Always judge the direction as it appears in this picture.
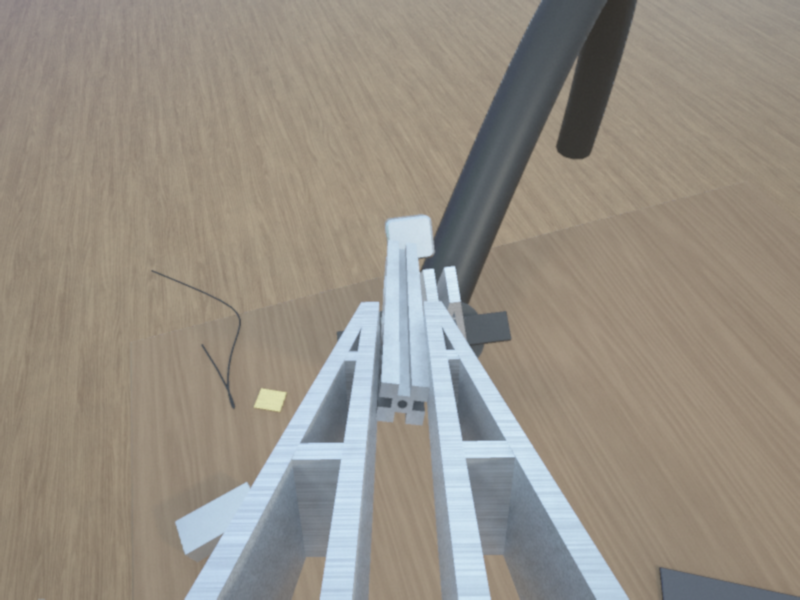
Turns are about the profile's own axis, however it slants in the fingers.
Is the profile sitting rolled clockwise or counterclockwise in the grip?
Clockwise

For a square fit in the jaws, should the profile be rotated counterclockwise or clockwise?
Counterclockwise

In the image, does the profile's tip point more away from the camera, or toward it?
Away
